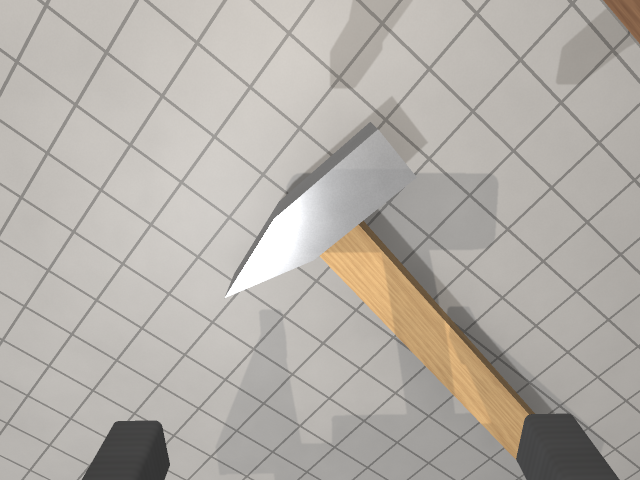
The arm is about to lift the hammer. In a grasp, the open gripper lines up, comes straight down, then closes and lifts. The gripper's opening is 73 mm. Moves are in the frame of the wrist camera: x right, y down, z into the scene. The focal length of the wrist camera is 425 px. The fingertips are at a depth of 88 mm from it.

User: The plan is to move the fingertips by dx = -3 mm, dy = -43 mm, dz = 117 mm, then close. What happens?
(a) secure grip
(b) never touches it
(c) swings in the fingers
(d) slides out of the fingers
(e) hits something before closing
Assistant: b
